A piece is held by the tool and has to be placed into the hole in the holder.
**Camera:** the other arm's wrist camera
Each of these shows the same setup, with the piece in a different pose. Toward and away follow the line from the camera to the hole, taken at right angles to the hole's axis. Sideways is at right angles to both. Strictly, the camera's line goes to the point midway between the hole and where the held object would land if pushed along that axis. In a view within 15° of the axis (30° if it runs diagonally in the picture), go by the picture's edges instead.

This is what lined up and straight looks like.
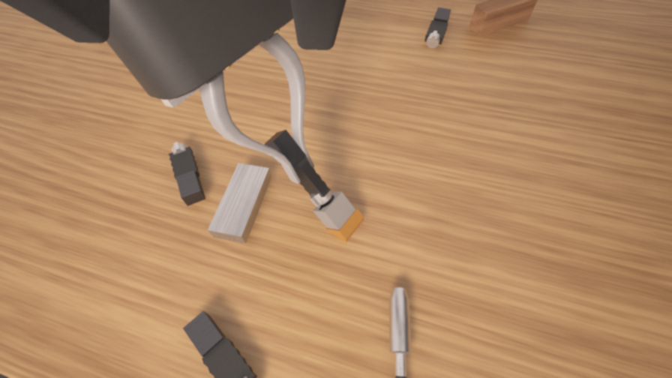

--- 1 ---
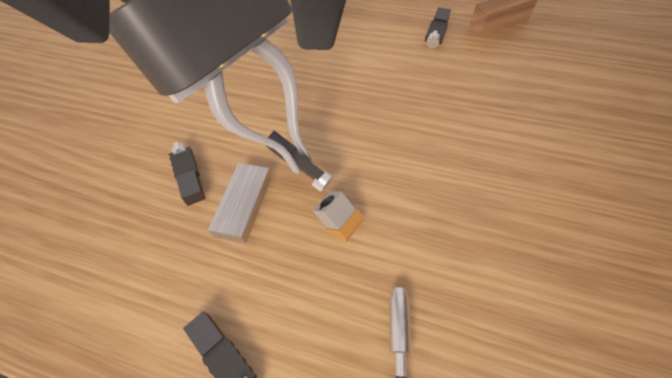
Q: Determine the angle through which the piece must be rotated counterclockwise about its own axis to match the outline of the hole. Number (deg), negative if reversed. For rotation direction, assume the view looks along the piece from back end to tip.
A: 17.0
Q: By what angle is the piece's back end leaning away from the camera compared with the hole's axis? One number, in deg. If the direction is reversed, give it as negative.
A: 32.3
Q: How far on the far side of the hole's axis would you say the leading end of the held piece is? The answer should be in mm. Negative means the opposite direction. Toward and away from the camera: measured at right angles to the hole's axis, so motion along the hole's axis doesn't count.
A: 12.7
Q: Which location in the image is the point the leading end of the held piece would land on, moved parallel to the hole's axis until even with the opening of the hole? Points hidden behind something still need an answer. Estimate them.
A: x=332, y=188

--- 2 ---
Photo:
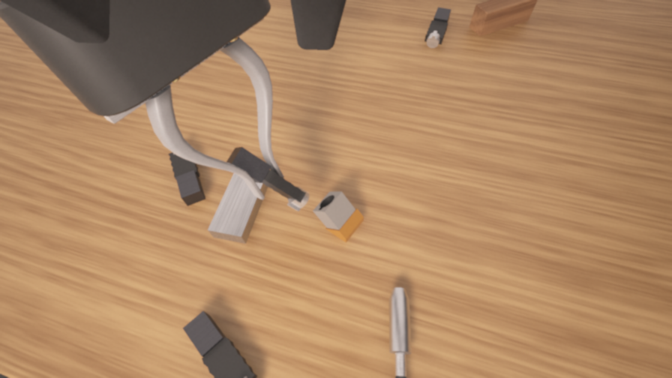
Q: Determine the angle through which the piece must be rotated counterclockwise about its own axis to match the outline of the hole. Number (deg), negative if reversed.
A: 4.5
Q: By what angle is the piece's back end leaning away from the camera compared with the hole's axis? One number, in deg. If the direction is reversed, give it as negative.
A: -6.5
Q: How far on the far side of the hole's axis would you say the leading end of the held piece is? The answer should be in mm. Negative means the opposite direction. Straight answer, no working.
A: -3.9
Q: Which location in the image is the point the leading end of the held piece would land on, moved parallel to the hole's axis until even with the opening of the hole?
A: x=315, y=214

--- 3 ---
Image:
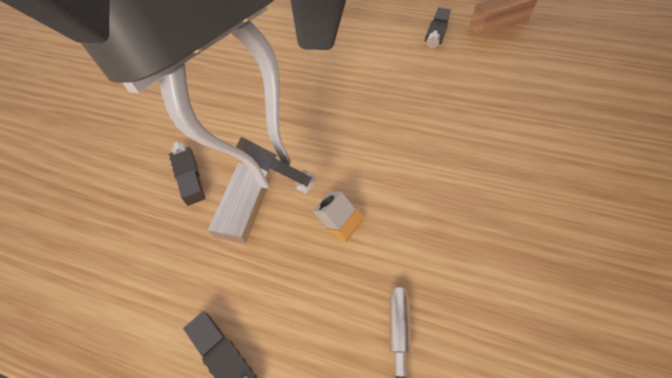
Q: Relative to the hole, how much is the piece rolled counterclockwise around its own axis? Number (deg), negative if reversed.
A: -14.2
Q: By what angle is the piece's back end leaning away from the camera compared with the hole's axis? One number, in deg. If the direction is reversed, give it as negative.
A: -11.5
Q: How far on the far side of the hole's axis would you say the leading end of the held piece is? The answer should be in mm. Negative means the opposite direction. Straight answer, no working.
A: 5.4
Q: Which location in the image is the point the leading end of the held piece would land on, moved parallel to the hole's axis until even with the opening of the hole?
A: x=324, y=199

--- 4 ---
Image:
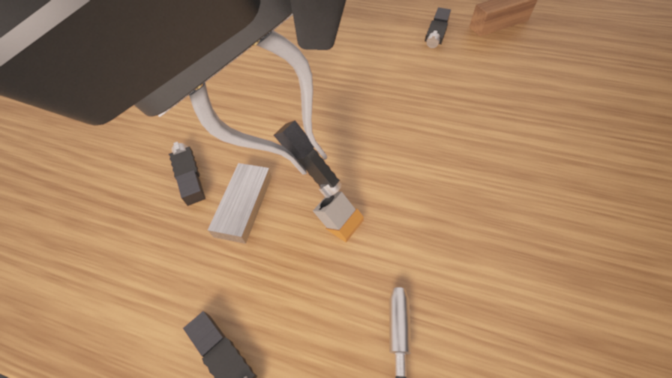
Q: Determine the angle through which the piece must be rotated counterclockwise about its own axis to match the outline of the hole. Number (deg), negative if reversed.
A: 0.9
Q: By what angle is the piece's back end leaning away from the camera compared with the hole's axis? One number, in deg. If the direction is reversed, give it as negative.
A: -0.1
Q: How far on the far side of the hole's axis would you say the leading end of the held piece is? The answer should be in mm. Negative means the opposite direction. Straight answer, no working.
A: 0.0
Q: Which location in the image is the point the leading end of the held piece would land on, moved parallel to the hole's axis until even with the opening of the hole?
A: x=337, y=193
